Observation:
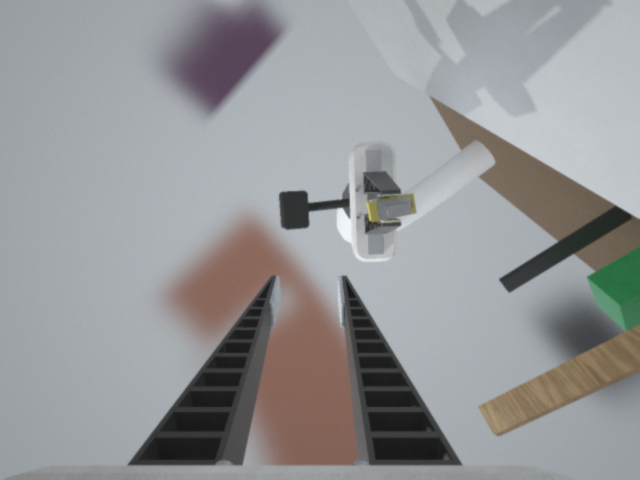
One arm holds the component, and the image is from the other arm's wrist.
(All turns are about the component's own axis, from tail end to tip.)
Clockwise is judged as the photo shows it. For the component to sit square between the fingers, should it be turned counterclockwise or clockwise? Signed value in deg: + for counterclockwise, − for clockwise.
-9
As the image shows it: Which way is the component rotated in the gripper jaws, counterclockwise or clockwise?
Counterclockwise
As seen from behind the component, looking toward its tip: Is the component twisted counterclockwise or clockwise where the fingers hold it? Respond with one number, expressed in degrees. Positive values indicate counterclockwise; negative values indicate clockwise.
-9
